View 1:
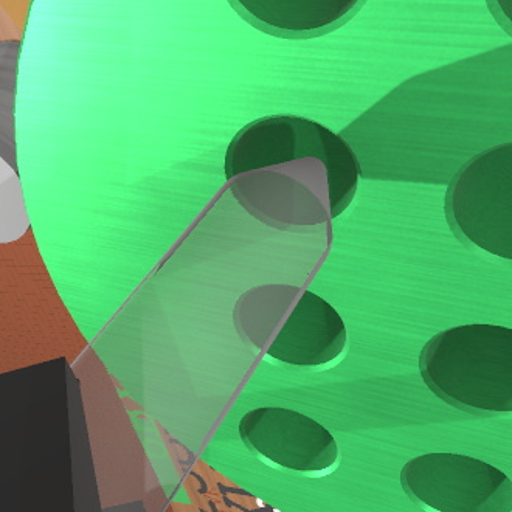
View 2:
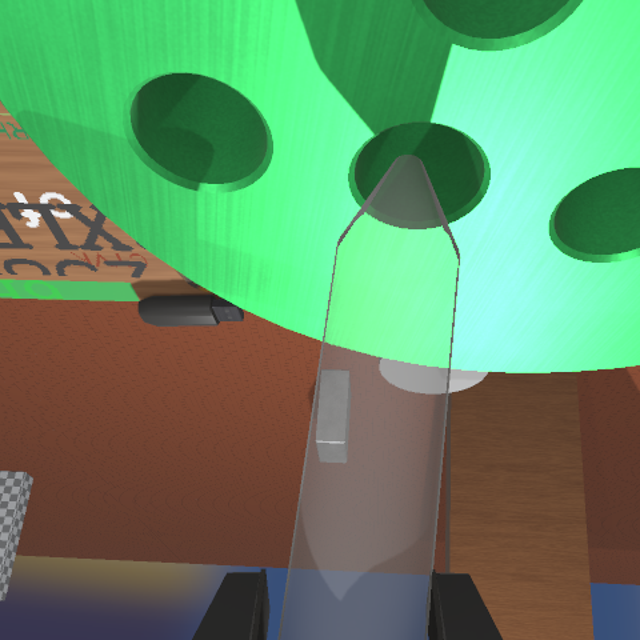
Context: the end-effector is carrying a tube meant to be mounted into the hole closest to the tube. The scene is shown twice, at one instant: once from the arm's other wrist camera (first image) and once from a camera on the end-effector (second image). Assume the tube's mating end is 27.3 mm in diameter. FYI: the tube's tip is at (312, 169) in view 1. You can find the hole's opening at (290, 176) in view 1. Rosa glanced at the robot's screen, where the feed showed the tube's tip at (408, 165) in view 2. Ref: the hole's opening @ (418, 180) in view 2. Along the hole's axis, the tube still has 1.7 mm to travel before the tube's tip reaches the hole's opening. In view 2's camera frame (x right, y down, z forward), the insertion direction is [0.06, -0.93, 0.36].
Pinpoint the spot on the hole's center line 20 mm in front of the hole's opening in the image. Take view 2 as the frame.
(416, 248)
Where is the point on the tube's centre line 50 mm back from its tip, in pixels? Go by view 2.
(385, 360)
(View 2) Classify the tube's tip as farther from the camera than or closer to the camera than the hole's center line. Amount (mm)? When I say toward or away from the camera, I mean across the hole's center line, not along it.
Closer, 6 mm
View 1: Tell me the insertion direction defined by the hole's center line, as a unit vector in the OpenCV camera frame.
[0.46, -0.66, 0.59]
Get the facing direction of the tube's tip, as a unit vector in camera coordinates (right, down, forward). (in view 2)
[0.12, -0.95, 0.30]
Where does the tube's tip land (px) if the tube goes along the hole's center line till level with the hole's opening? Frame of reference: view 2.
(408, 159)
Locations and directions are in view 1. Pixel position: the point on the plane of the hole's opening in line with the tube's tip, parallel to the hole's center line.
(314, 165)
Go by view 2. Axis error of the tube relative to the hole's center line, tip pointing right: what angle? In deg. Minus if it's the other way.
4
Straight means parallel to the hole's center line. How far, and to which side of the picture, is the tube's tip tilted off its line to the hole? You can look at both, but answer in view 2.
4° to the right
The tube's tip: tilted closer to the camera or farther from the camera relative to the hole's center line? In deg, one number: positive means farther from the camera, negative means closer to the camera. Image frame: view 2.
-3
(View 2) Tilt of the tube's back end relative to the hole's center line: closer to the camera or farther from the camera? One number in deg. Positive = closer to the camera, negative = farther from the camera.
-3
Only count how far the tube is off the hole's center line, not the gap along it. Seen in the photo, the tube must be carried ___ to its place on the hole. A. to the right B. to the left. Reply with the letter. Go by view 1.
B
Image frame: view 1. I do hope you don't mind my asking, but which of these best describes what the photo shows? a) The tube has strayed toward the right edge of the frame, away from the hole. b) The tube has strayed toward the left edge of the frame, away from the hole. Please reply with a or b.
a
